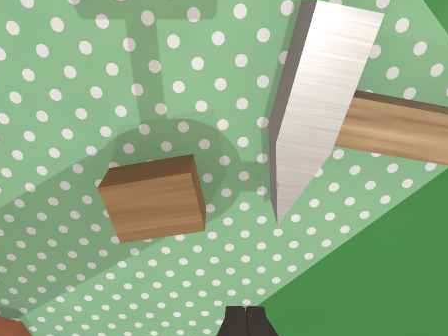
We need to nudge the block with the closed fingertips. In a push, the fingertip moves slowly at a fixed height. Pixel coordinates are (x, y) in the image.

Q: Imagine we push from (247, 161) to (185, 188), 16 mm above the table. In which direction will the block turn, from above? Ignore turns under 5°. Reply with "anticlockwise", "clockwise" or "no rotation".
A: no rotation
